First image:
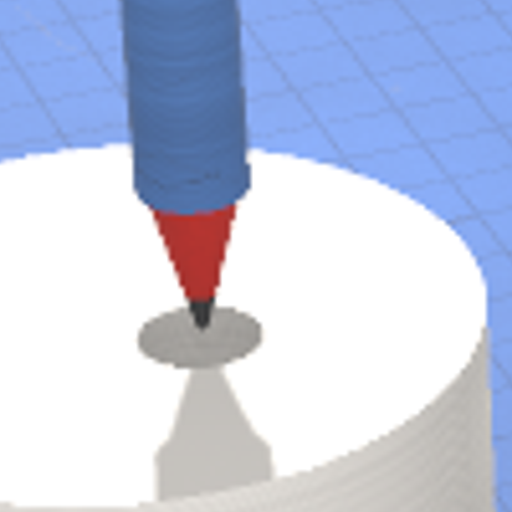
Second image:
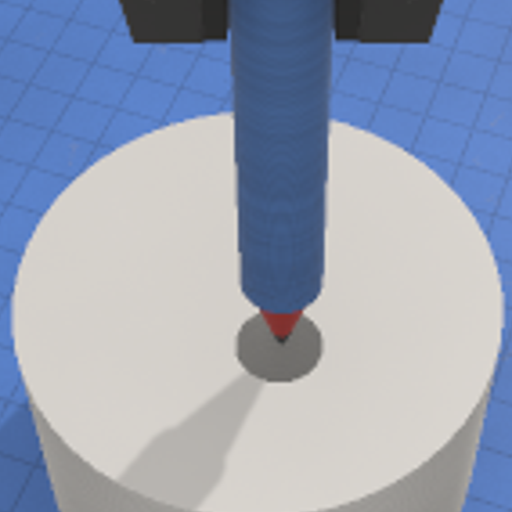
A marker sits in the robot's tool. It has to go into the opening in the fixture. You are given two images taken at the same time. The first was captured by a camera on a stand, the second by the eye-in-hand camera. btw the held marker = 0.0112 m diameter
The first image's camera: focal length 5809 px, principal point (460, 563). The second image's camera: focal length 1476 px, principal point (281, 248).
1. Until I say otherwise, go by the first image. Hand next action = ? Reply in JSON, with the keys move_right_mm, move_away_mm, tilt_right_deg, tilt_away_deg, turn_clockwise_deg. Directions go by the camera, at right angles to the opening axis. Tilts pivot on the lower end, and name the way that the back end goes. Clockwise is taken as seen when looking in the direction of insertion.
{"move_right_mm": -0.3, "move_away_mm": -0.2, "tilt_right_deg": 0, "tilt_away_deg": 0, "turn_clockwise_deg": 0}
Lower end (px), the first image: (202, 326)
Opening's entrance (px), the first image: (200, 336)
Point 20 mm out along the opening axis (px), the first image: (187, 153)
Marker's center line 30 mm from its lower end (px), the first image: (182, 49)
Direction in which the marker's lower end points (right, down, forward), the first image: [0.04, 0.85, 0.53]
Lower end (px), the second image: (281, 341)
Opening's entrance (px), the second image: (279, 345)
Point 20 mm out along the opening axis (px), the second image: (279, 263)
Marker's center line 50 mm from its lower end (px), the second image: (281, 105)
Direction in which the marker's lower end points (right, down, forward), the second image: [0.00, 0.59, 0.81]
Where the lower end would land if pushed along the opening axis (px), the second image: (281, 345)
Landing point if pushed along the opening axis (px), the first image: (203, 335)
